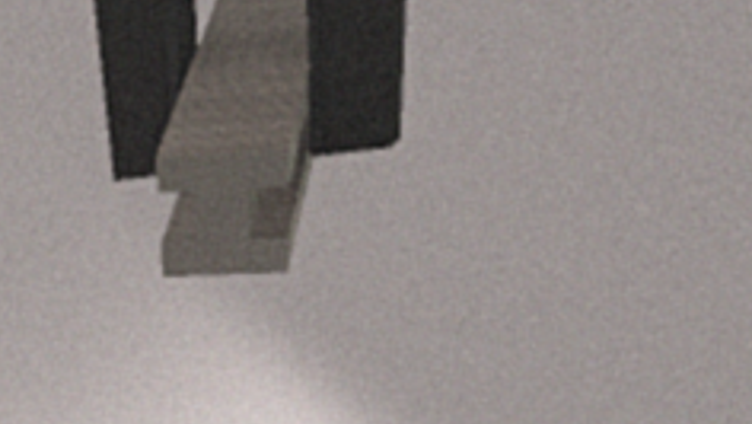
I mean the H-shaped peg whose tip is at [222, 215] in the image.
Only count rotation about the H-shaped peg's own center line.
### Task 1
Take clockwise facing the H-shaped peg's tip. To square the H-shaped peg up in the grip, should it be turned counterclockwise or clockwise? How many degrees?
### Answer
5° counterclockwise
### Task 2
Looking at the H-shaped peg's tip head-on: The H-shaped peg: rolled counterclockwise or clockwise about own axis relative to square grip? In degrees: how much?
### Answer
5° clockwise
